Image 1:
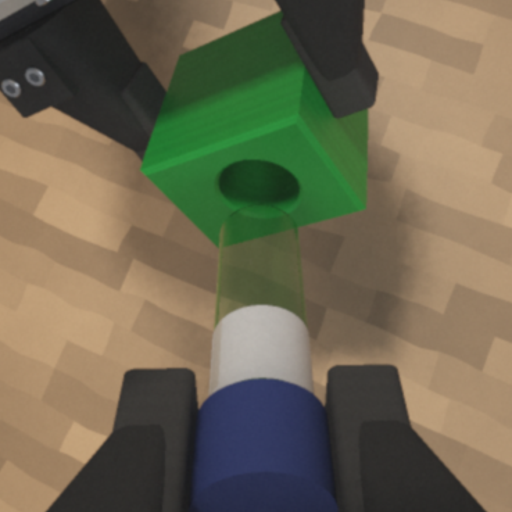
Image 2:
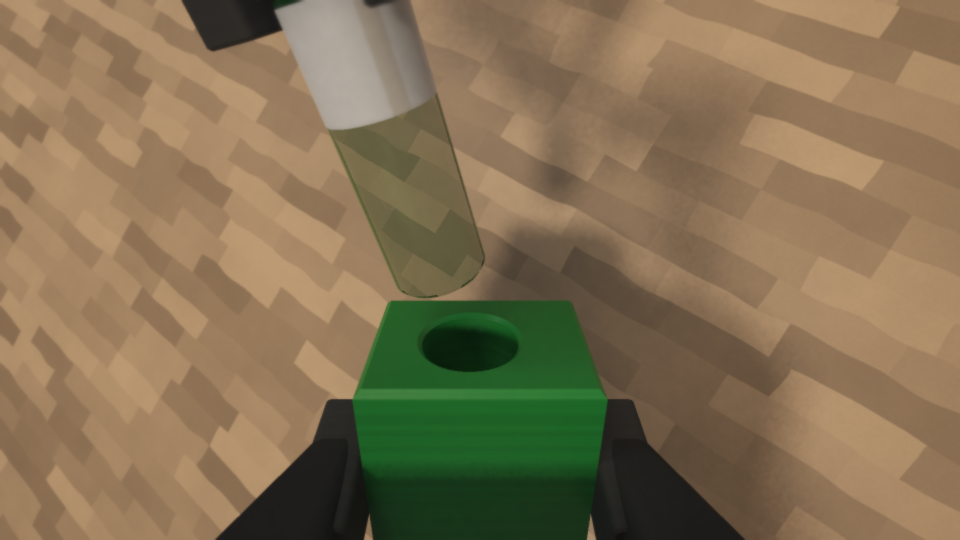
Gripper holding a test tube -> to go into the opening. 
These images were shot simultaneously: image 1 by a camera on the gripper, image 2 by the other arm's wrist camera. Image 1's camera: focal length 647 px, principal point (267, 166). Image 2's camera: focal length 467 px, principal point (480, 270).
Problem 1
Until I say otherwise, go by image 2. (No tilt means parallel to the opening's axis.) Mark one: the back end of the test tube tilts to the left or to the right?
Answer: left

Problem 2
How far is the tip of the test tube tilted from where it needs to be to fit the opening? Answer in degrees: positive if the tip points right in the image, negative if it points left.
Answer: +15°

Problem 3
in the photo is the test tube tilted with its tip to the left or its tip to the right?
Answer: right

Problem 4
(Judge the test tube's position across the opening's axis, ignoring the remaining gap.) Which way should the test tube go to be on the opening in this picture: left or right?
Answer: right

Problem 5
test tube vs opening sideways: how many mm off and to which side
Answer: 5.1 mm, left

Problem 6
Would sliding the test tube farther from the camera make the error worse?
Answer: No

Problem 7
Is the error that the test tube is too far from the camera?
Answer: No

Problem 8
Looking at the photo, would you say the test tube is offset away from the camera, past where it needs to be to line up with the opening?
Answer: No

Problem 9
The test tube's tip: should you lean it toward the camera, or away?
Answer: toward

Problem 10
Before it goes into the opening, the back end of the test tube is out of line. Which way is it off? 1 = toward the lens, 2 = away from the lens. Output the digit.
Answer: 1
